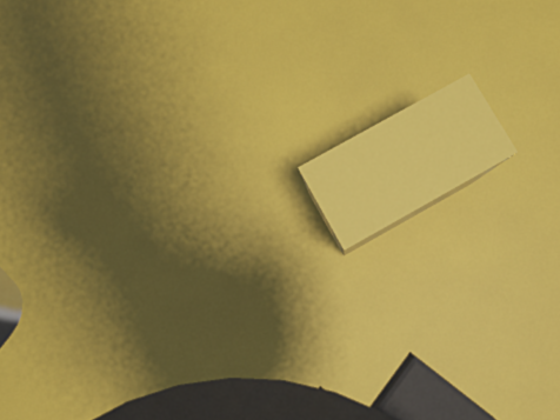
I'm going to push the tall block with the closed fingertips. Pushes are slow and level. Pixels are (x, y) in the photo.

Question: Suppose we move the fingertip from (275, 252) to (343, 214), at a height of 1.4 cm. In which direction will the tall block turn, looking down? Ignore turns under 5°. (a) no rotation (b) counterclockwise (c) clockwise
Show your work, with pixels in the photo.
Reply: In the photo, it goes mostly right.
The center of mass is at (398, 177). Projected to the push's height, it's at (393, 185).
The push's line passes through the center of mass.
Pushing right, through the center of mass, slides it with almost no turn.
Answer: a
